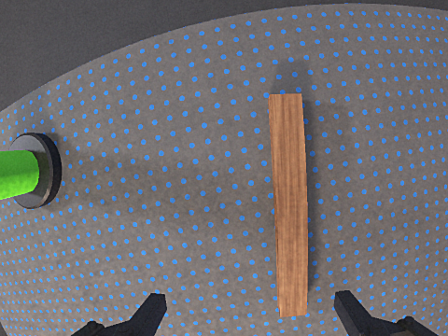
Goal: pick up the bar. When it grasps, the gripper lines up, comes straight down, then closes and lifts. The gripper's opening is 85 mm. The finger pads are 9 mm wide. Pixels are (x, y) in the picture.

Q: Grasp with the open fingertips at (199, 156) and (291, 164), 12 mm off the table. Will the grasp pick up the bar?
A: No
